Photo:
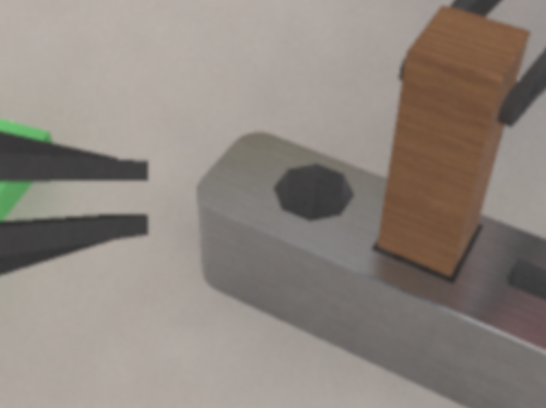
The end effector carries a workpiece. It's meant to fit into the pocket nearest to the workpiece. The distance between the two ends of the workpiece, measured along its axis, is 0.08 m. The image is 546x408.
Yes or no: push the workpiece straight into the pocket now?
Yes. It's lined up and straight, so push it straight in.
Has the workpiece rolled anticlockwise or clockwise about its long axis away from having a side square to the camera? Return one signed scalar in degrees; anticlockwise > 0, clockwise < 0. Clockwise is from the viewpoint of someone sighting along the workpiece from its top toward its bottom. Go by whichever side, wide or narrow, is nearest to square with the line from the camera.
-13
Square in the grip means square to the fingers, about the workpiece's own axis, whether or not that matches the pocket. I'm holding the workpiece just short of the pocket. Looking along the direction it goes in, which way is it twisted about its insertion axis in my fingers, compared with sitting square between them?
Counterclockwise
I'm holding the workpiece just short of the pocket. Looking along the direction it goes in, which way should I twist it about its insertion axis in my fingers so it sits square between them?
Clockwise
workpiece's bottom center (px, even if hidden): x=427, y=236
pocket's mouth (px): x=428, y=237
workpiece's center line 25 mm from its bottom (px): x=438, y=183
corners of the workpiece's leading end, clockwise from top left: x=408, y=199, x=475, y=225, x=449, y=275, x=379, y=246
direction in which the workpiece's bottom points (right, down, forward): [0.00, 0.71, 0.70]
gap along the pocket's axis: 1.5 mm
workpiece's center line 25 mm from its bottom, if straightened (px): x=438, y=183
